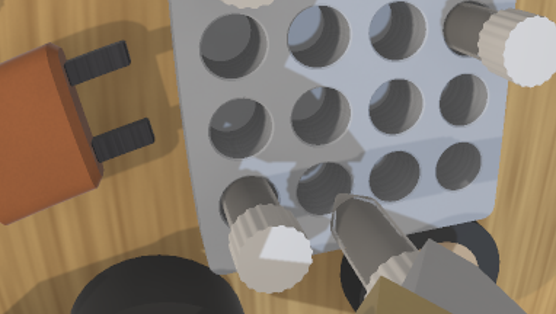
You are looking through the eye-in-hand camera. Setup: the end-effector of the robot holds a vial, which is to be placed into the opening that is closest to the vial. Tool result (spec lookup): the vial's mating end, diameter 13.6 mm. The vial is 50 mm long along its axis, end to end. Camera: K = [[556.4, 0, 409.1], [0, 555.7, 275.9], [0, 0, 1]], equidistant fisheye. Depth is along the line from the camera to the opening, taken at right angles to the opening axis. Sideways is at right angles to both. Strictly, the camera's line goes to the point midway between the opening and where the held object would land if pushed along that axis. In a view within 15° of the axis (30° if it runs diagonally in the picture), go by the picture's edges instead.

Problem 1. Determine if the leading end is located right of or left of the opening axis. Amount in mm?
Right, 1.9 mm
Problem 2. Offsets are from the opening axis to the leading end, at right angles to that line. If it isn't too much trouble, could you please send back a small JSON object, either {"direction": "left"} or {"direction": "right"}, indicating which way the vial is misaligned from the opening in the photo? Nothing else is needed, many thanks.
{"direction": "right"}
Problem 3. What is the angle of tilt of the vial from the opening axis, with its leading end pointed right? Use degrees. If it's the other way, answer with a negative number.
1
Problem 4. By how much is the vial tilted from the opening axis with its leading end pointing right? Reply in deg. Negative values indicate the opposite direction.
1
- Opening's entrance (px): (325, 189)
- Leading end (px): (341, 198)
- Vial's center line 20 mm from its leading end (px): (369, 237)
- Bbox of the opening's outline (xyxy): [297, 163, 352, 215]
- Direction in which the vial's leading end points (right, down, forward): [-0.41, -0.55, 0.73]
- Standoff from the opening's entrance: 6.8 mm
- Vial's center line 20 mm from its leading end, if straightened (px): (370, 236)
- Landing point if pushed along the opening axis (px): (332, 188)
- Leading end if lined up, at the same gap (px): (333, 200)
